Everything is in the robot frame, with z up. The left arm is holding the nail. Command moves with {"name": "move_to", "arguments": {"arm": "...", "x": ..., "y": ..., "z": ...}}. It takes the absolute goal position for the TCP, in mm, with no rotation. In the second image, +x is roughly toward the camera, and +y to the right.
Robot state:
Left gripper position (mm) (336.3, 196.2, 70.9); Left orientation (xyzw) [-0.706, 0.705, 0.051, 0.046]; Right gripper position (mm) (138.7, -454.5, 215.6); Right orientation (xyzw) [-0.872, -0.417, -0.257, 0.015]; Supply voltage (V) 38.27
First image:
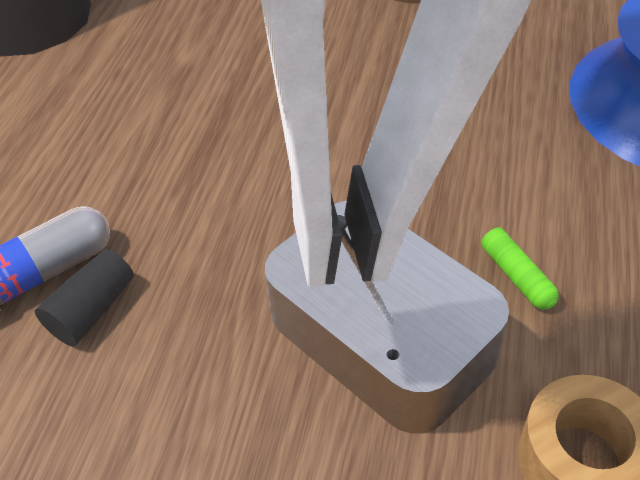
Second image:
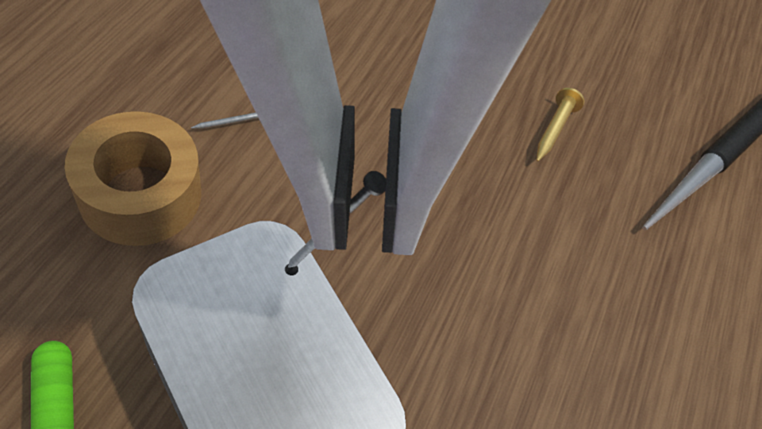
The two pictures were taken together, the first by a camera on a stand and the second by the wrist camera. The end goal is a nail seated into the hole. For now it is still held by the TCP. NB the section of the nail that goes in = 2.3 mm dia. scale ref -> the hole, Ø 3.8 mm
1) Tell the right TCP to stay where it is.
{"name": "move_to", "arguments": {"arm": "right", "x": 138.7, "y": -454.5, "z": 215.6}}
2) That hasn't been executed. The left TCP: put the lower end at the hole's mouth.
{"name": "move_to", "arguments": {"arm": "left", "x": 332.5, "y": 197.0, "z": 62.1}}
